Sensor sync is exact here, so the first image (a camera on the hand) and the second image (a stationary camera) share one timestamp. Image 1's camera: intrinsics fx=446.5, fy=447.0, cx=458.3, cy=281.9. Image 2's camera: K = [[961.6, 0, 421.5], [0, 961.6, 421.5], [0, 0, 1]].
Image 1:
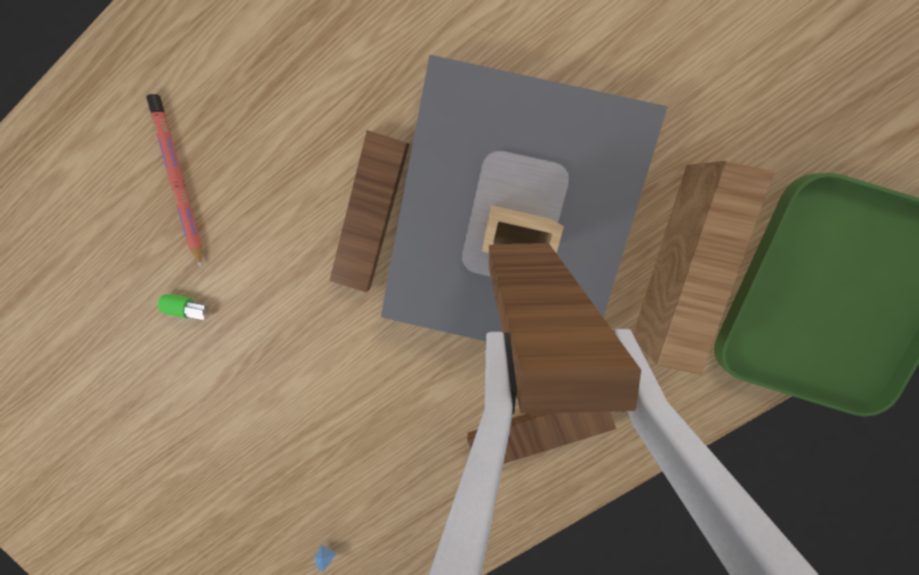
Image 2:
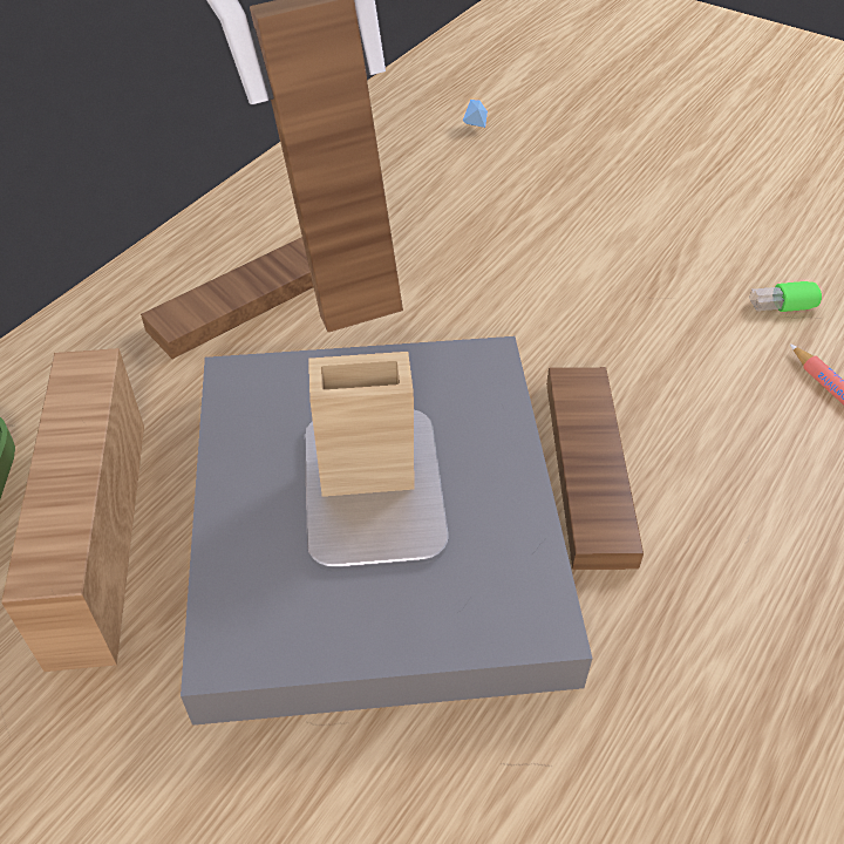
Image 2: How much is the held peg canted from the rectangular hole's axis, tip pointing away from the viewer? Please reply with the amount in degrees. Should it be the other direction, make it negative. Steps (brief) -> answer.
Tip at [361, 312]
50 mm back along its center line: [339, 196]
If it were straight, that would be at [354, 204]
The difference has a component of 10.3 px away from the viewer
At about 1.69 px/mm, that's 10.3 / 1.69 = 6.1 mm
Its tail end leans asin(6.1 / 50) = 7° that way, so its tip points toward the viewer
Answer: -7
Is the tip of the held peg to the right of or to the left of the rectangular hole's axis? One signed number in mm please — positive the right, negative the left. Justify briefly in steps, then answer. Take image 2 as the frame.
Tip at [361, 312], rectangular hole at [360, 375]
Gap along the axis ≈ 27.9 mm
Pushed straight in, it lands at [364, 364]
Its miss has a component of 5.1 px to the right
Scale that way ≈ 2.47 px/mm
Offset = 5.1 / 2.47 = 2.1 mm
Answer: +2.1
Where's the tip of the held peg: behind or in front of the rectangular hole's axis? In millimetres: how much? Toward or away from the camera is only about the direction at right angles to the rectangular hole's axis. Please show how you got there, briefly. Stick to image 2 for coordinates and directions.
Tip at [361, 312], rectangular hole at [360, 375]
Gap along the axis ≈ 27.9 mm
Pushed straight in, it lands at [364, 364]
Its miss has a component of 10.7 px away from the viewer
Scale that way ≈ 1.74 px/mm
Offset = 10.7 / 1.74 = 6.1 mm
Answer: 6.1 mm behind
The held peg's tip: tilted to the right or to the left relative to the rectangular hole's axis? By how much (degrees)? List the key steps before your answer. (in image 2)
Tip at [361, 312]
50 mm back along its center line: [339, 196]
If it were straight, that would be at [354, 204]
The difference has a component of 15.3 px to the left
At about 2.87 px/mm, that's 15.3 / 2.87 = 5.3 mm
Its tail end leans asin(5.3 / 50) = 6° that way, so its tip points to the right
Answer: 6° right
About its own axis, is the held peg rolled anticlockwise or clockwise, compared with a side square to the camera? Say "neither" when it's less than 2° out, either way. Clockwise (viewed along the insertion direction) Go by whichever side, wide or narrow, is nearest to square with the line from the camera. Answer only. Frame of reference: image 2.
anticlockwise
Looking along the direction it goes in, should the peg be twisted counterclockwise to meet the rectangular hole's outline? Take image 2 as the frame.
No.
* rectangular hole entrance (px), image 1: [522, 239]
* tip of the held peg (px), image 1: [519, 256]
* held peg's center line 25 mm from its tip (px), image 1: [526, 273]
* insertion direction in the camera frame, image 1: [0.07, -0.21, 0.97]
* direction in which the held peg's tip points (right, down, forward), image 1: [-0.01, -0.35, 0.94]
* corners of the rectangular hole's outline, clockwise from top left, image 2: [321, 365], [397, 360], [399, 384], [322, 390]
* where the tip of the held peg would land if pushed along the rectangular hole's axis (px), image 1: [515, 248]
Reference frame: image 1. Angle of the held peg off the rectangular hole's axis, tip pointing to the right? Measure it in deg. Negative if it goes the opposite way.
-4
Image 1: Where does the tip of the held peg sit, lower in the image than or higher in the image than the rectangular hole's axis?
lower
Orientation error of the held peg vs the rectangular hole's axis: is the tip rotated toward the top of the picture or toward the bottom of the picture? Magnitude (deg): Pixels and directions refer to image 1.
8° up
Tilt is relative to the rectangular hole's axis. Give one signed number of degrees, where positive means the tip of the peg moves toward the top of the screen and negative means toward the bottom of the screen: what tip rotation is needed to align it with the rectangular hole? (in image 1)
-8
